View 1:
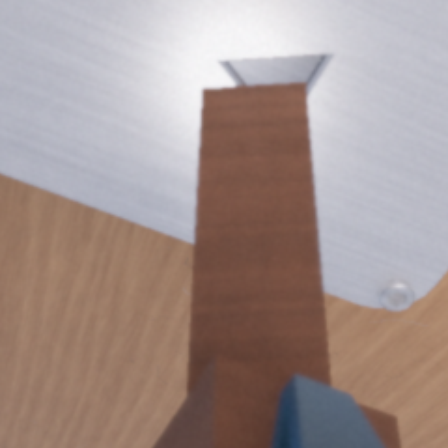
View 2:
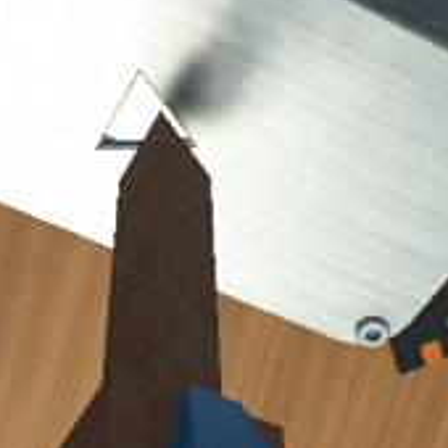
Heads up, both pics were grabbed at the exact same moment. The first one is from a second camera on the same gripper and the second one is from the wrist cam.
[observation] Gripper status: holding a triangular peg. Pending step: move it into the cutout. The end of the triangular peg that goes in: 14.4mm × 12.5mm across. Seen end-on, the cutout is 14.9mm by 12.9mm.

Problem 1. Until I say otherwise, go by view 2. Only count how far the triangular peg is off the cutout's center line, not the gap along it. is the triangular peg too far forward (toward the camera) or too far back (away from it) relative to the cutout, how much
too far back, 0.9 mm
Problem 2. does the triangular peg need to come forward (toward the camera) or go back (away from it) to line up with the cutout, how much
forward, 0.9 mm
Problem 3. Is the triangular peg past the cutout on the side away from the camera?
Yes
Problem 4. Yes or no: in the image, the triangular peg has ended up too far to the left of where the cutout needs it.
No
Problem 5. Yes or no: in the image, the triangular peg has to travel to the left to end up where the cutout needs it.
Yes
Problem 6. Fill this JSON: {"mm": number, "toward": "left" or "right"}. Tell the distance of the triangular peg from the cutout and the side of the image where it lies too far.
{"mm": 3.3, "toward": "right"}
